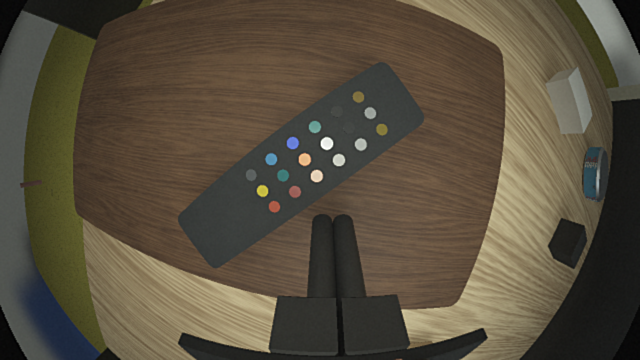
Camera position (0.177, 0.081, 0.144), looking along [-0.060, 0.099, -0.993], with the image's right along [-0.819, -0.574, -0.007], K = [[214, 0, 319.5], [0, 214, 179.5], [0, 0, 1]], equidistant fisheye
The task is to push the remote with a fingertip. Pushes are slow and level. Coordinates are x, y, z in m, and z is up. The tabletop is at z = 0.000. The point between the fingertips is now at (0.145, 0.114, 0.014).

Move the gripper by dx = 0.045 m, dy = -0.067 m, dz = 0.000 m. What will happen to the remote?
It slides, and turns counterclockwise by about 30° (seen from above).

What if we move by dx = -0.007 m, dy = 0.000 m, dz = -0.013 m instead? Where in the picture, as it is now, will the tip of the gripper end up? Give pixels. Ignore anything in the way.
(339, 226)
